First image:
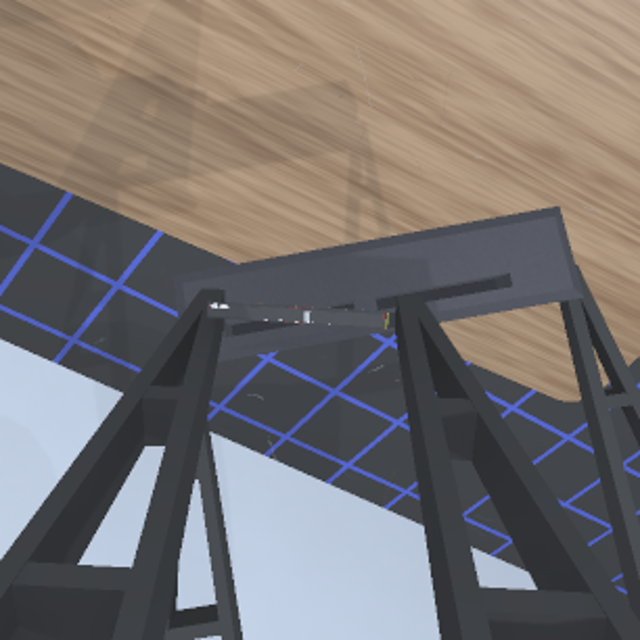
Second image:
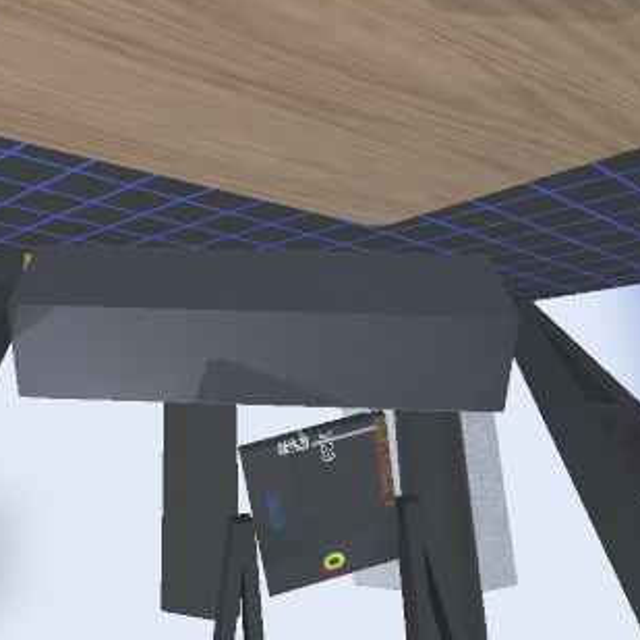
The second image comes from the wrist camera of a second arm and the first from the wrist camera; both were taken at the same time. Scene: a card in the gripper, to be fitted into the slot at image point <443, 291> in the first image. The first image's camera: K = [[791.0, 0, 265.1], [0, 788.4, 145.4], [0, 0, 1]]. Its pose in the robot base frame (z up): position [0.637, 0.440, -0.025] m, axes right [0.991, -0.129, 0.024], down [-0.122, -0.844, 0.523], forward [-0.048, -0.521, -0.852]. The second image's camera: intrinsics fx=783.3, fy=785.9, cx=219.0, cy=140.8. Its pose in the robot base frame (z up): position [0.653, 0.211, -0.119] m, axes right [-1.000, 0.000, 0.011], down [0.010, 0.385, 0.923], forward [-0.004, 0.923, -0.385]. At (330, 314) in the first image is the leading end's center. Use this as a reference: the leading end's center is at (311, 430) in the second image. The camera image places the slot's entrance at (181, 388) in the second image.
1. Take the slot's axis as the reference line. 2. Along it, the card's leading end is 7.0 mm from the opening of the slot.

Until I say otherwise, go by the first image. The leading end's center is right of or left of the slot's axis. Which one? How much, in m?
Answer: Left, 0.0202 m

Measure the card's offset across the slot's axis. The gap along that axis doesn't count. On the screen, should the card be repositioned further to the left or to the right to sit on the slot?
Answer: It should be repositioned further to the right.

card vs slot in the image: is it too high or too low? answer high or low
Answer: low

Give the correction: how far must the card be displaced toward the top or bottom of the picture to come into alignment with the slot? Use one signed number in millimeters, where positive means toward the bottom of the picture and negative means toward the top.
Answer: -4.1 mm

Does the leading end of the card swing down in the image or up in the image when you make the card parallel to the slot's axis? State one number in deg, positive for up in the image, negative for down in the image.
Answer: -1.8

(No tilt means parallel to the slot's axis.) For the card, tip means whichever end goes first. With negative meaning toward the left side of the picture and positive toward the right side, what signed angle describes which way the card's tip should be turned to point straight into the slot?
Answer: -9.2°

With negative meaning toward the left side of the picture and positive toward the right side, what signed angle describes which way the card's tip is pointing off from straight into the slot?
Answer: +9.2°
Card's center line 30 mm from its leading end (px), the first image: (296, 315)
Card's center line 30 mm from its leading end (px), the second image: (333, 564)
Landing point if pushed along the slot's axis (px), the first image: (330, 315)
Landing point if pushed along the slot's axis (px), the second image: (313, 395)
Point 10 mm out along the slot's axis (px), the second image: (183, 437)

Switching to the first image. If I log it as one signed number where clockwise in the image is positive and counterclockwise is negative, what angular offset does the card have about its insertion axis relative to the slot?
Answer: 13.6°

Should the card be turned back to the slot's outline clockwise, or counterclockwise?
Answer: counterclockwise

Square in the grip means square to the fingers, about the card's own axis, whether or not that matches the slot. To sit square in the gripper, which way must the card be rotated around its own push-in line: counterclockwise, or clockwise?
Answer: It must be rotated counterclockwise, by 1.5 degrees.

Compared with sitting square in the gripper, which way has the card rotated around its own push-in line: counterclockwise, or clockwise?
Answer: It has rotated clockwise, by 1.5 degrees.

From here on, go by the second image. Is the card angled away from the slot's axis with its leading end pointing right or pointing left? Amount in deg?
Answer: Left, 9.3°
